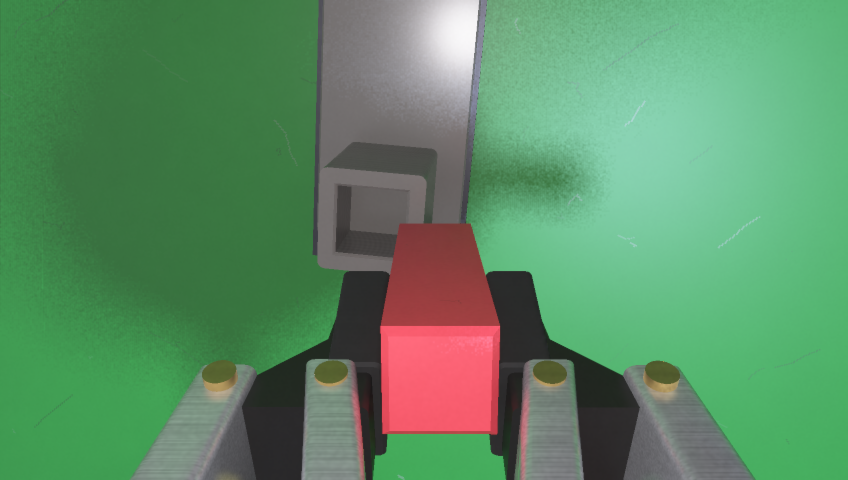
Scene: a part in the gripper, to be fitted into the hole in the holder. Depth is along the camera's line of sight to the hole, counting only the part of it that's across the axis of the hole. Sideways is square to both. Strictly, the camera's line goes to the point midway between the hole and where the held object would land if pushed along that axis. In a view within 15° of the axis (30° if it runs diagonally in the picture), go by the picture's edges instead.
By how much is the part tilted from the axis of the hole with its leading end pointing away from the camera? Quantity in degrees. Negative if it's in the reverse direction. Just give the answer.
6

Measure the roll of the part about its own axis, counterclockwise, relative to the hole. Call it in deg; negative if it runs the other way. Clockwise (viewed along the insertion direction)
4

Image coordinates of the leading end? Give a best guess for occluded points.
[434, 256]

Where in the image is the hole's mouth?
[370, 223]

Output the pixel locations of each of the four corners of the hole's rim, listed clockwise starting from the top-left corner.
[337, 185], [407, 192], [403, 259], [334, 252]

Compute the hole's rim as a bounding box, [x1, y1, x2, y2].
[334, 185, 407, 259]

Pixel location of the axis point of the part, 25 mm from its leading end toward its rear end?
[436, 290]

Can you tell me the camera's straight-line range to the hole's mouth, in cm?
16.6 cm

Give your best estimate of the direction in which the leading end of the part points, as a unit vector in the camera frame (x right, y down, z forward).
[0.00, -0.24, 0.97]

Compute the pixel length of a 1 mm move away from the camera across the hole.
3.9

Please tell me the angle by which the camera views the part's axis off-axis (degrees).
15

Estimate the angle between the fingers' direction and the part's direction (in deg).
18

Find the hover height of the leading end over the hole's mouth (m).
0.008

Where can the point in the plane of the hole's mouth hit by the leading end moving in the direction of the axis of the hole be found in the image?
[437, 245]

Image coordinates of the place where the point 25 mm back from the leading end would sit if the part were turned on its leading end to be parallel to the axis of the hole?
[425, 299]
